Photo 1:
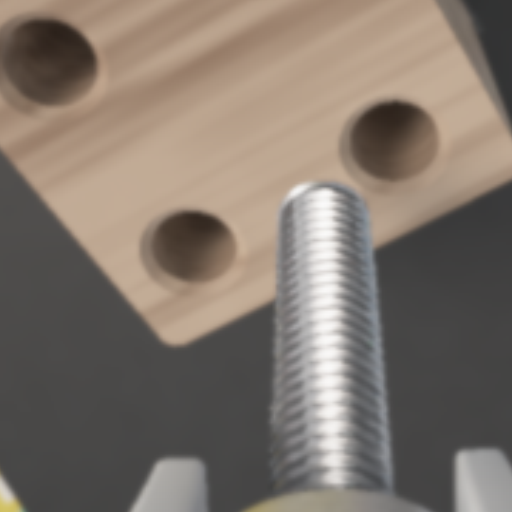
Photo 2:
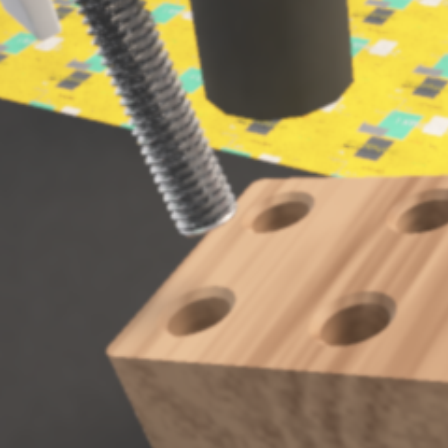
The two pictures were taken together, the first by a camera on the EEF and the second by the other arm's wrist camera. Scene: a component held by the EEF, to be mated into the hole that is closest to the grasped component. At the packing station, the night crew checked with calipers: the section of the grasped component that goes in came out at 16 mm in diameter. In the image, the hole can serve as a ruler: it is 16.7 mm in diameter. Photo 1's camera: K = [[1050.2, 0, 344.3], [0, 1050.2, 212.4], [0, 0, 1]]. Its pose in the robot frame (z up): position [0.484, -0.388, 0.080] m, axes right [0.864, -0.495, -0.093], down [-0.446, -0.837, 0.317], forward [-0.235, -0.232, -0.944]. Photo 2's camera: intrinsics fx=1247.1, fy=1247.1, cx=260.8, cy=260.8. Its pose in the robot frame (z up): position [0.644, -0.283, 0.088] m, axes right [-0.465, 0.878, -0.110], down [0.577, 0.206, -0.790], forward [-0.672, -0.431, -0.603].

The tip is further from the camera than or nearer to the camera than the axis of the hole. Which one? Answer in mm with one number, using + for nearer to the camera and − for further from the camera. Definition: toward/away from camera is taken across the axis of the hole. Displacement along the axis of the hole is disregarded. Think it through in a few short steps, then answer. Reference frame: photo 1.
Photo 1: tip at (323, 215), hole at (395, 146)
Photo 2: tip at (209, 220), hole at (196, 310)
Let g be the gap along the axis, d the offset away from photo 1's camera, and s the offset to the right in photo 1
s ≈ -13.4 mm
In photo 1 it looks 9.7 mm out along the axis: 0.45 g + 0.89 d + 0.07 s = 9.7
In photo 2 it looks 19.0 mm out along the axis: 0.87 g + 0.47 d - 0.17 s = 19.0
Solving: g = 17.6 mm, d = 3.1 mm
Answer: -3.1

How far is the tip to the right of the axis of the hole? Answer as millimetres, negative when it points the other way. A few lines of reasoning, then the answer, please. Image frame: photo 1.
Tip at (323, 215), hole at (395, 146)
Gap along the axis ≈ 17.7 mm
Pushed straight in, it lands at (323, 166)
Its miss has a component of 73.5 px to the left
Scale that way ≈ 5.48 px/mm
Offset = 73.5 / 5.48 = 13.4 mm
Answer: -13.4

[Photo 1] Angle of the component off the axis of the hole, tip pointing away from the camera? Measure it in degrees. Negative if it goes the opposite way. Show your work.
Tip at (323, 215)
50 mm back along its center line: (330, 449)
If it were straight, that would be at (327, 413)
The difference has a component of 38.1 px further from the camera
At about 5.88 px/mm, that's 38.1 / 5.88 = 6.5 mm
Its rear end leans asin(6.5 / 50) = 7° that way, so its tip points nearer to the camera
Answer: -7
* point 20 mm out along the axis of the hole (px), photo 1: (403, 200)
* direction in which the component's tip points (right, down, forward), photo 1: [-0.03, -0.61, 0.79]
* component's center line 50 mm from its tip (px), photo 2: (123, 33)
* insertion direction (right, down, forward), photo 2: [0.31, 0.82, 0.49]
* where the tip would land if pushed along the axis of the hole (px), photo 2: (233, 279)

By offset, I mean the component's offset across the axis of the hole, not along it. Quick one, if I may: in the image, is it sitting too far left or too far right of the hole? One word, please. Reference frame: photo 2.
right

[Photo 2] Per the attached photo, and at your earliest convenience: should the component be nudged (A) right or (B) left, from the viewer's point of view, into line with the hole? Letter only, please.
B
